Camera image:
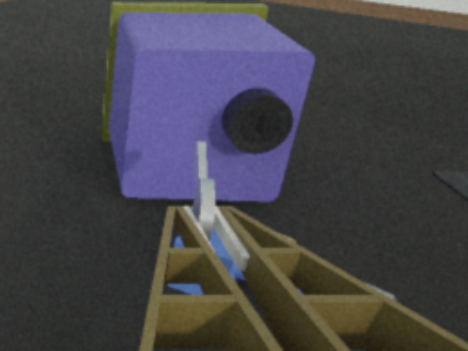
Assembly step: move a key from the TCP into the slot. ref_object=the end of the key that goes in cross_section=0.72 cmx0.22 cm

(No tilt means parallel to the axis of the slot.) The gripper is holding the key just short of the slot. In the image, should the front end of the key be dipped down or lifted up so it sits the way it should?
down
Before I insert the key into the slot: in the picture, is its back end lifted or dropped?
Dropped
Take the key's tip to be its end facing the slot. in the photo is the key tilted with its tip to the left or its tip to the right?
right
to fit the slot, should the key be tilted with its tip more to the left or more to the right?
left
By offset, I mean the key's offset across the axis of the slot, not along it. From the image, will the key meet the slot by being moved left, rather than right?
No
